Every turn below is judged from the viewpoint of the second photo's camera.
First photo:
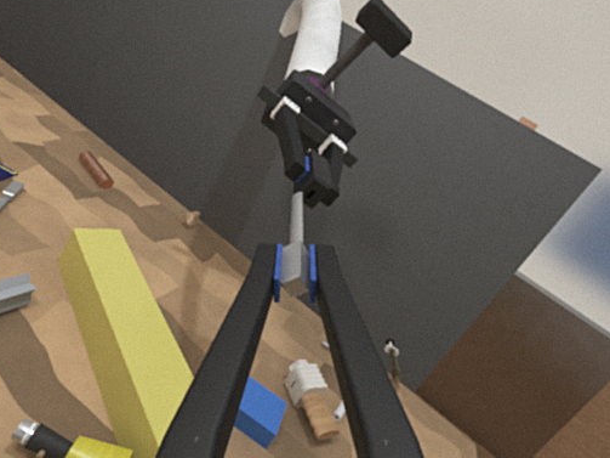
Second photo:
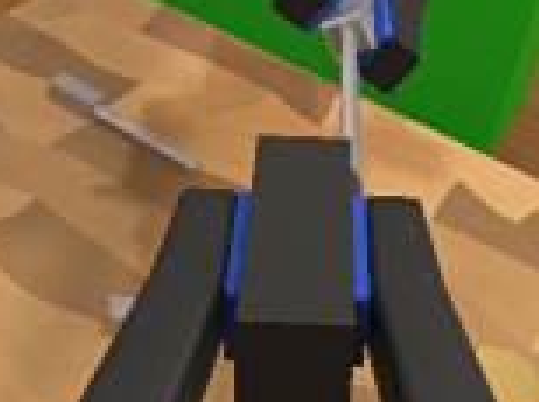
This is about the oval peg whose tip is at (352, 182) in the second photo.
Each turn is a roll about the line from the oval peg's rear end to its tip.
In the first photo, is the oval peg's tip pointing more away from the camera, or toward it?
away
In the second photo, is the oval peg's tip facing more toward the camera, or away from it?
toward
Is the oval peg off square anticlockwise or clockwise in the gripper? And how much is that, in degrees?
clockwise, 29 degrees
